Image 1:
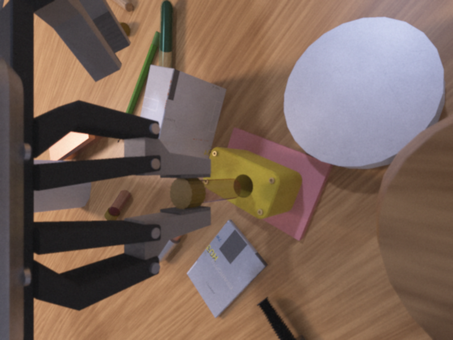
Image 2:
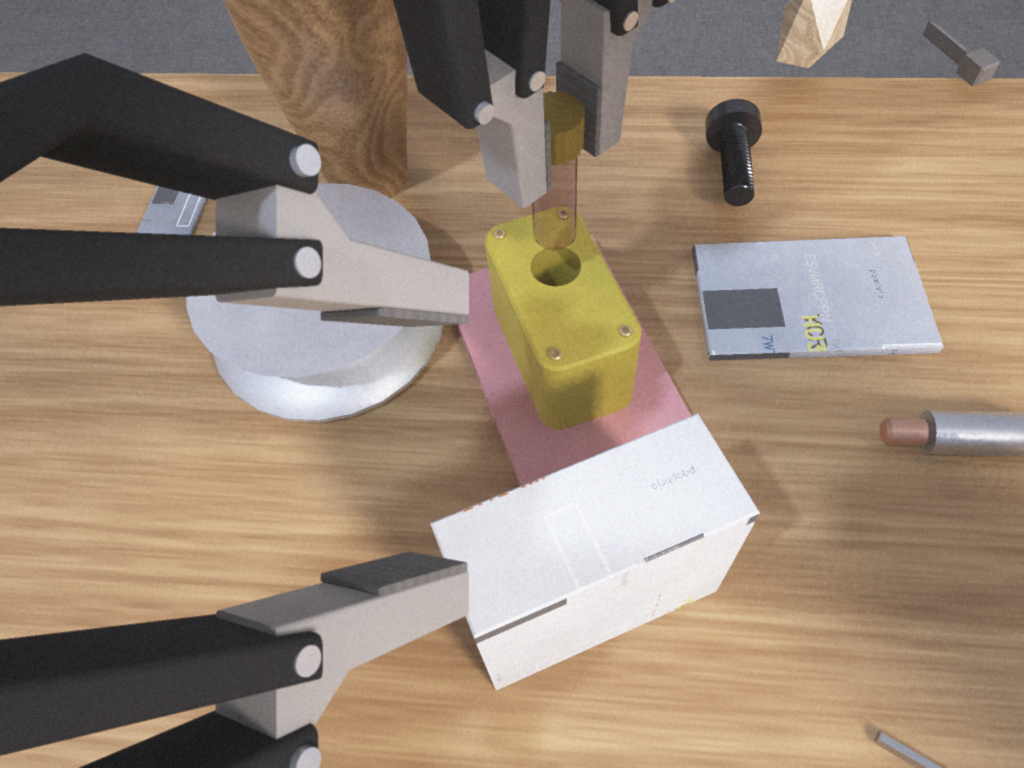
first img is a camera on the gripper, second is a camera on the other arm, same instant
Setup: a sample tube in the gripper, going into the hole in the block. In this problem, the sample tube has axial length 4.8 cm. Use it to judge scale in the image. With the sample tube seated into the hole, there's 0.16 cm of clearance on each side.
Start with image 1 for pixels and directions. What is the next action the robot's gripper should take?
It's lined up and straight, so guide it straight in.
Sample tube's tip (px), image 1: (233, 188)
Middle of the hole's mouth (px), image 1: (243, 186)
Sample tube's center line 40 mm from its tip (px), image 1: (190, 192)
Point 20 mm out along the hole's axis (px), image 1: (225, 187)
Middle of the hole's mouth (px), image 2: (555, 266)
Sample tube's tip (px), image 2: (554, 235)
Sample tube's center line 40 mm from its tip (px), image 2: (552, 135)
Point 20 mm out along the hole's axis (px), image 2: (554, 223)
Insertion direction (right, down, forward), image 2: [0.06, 0.52, 0.85]
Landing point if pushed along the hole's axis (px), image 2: (555, 262)
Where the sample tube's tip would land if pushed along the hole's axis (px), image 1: (244, 187)
